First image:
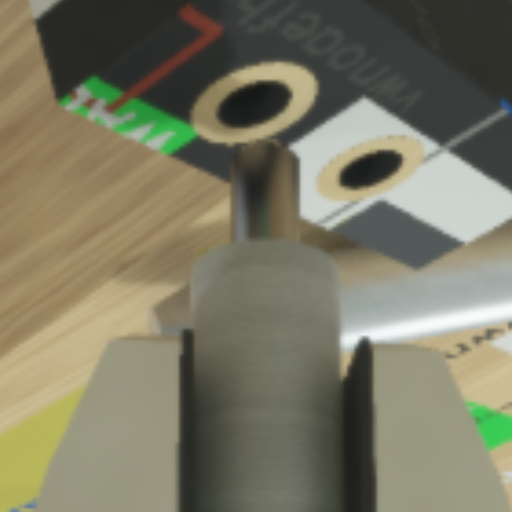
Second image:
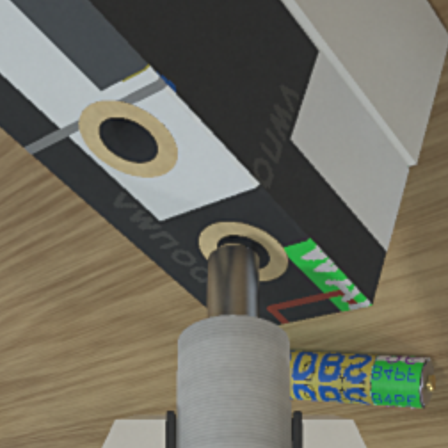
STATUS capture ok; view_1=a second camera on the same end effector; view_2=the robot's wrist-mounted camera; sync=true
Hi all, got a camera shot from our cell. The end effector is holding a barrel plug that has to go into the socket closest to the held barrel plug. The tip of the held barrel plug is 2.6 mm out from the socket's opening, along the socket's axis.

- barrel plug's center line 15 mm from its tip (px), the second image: [233, 379]
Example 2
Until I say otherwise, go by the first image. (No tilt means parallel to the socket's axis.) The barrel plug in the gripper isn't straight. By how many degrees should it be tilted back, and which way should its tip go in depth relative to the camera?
4°, tip toward the camera
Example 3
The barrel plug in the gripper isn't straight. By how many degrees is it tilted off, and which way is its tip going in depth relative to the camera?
4°, tip away from the camera
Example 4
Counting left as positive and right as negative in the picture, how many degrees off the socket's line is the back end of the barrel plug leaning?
15°
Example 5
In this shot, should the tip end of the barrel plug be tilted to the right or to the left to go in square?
It should be tilted to the left.
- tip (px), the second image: [233, 253]
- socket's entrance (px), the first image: [254, 104]
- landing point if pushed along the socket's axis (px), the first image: [256, 126]
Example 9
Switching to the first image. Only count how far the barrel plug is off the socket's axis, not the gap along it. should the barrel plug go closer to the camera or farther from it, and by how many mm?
closer to the camera, 3.2 mm
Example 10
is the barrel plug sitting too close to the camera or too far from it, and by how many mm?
too far from the camera, 3.2 mm
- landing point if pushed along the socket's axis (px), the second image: [239, 234]
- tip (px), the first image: [265, 153]
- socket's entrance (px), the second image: [243, 252]
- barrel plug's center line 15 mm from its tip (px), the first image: [265, 322]
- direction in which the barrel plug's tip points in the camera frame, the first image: [0.00, -0.94, 0.33]
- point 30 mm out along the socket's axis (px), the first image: [368, 452]
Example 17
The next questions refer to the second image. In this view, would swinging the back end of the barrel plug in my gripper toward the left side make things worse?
No
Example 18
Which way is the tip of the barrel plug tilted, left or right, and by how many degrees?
Left, 16 degrees
